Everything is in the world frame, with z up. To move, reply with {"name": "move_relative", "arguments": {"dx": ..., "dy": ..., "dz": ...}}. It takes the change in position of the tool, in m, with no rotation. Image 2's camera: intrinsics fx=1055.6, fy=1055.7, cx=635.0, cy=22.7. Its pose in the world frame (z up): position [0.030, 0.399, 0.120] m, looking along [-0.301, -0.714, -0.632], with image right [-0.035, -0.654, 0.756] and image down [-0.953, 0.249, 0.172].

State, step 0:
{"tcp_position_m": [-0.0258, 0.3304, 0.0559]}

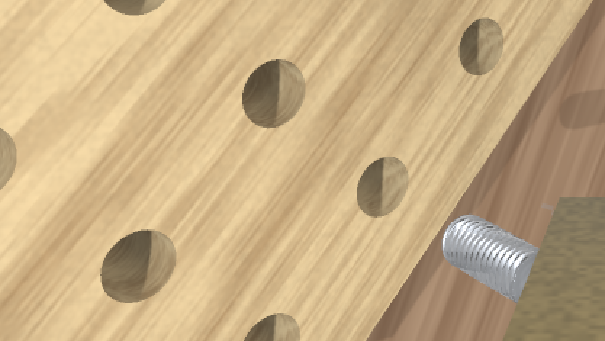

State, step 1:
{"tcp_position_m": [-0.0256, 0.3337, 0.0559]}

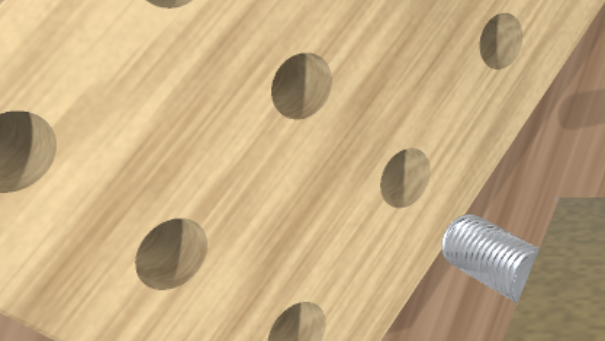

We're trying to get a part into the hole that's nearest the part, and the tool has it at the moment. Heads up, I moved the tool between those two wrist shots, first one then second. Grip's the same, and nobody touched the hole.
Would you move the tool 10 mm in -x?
{"name": "move_relative", "arguments": {"dx": -0.0100, "dy": 0.0000, "dz": 0.0000}}

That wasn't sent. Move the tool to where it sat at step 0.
{"name": "move_relative", "arguments": {"dx": -0.0002, "dy": -0.0033, "dz": 0.0000}}
